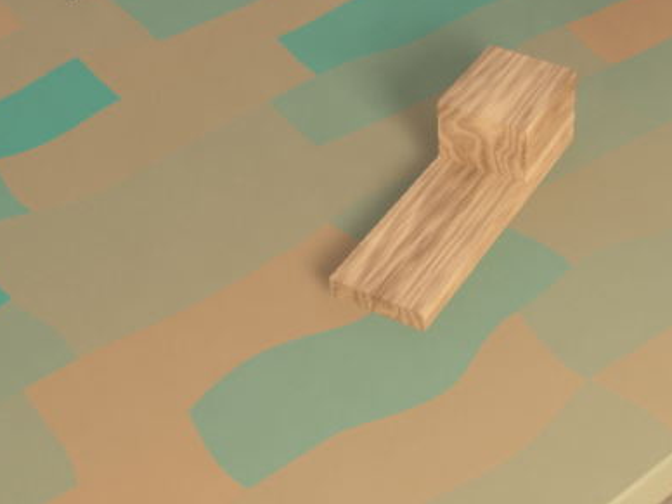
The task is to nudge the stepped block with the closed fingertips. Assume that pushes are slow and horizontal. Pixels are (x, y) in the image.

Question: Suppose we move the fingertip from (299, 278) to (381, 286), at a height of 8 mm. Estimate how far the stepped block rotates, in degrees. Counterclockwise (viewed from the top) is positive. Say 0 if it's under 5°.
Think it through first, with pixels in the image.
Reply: In the image, it goes mostly right.
The center of mass is at (485, 155). Projected to the push's height, it's at (486, 170).
The push's line passes below the center of mass.
Pushing right, below the center of mass, turns it counterclockwise.
Answer: 17
